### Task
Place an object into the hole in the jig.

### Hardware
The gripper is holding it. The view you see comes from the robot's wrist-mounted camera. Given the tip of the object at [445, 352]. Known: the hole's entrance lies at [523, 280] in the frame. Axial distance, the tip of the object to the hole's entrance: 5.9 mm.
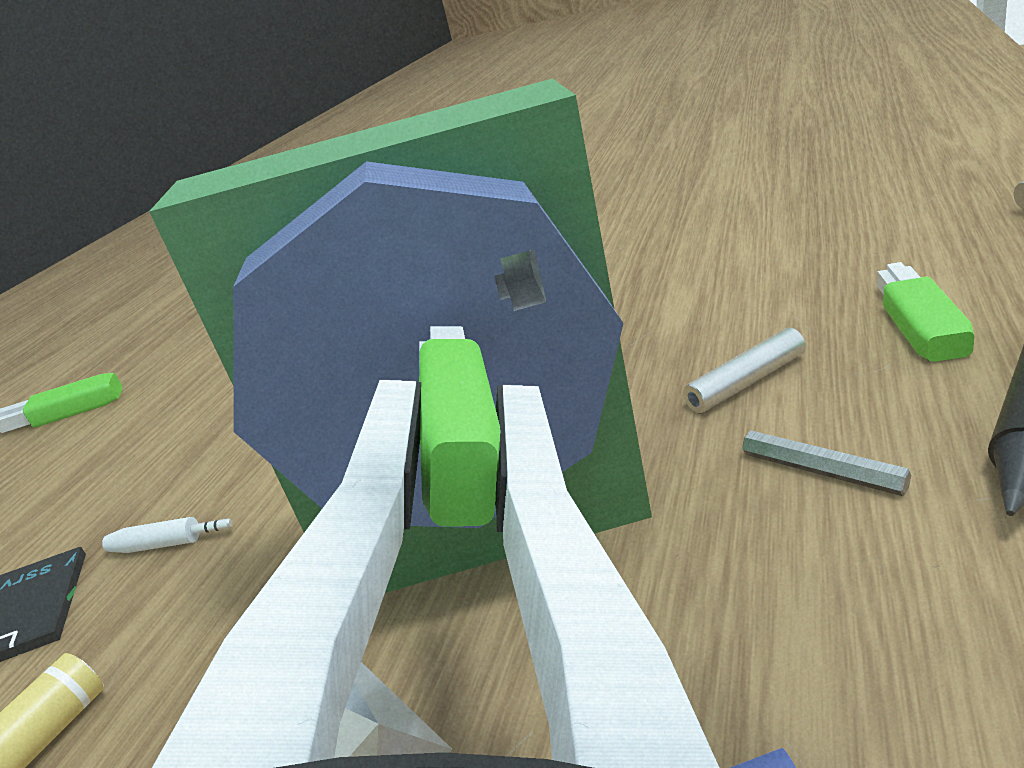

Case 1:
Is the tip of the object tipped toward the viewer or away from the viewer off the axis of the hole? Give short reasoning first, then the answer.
If it were straight, the object would be seen about 26° from end-on
It's seen about 20° from end-on
Its rear end leans 26 - 20 = 6° toward the viewer, so its tip points away from the viewer
So: Away
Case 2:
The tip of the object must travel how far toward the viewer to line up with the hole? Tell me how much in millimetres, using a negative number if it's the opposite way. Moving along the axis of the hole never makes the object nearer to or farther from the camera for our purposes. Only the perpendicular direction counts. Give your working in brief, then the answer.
Tip at [445, 352], hole at [523, 280]
Gap along the axis ≈ 5.9 mm
Pushed straight in, it lands at [443, 340]
Its miss has a component of 35.1 px away from the viewer
Scale that way ≈ 4.32 px/mm
Offset = 35.1 / 4.32 = 8.1 mm
So: 8.1
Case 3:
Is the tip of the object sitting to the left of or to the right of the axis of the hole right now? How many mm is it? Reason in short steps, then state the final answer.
Tip at [445, 352], hole at [523, 280]
Gap along the axis ≈ 5.9 mm
Pushed straight in, it lands at [443, 340]
Its miss has a component of 93.8 px to the left
Scale that way ≈ 4.71 px/mm
Offset = 93.8 / 4.71 = 19.9 mm
So: Left, 19.9 mm
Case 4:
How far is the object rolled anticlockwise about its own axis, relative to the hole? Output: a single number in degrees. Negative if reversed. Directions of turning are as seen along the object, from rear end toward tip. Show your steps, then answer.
Across its tip, its midline runs from [424, 352] to [466, 352]
Matched to the hole, that would run from [425, 358] to [466, 347]
So it's rolled about 17° clockwise
So: -17
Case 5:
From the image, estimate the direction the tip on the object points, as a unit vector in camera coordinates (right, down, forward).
[-0.12, -0.38, 0.92]
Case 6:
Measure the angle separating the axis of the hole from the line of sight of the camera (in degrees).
23°
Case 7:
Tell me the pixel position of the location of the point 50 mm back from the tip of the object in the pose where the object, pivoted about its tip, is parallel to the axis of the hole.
[470, 497]
